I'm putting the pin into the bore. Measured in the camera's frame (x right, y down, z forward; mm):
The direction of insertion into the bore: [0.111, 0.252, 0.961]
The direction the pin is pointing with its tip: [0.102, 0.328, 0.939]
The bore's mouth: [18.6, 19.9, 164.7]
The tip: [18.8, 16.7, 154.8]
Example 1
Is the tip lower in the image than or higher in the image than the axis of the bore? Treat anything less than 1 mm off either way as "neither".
neither

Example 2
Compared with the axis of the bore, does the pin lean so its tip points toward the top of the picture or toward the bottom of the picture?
down

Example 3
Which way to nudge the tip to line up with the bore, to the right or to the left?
left
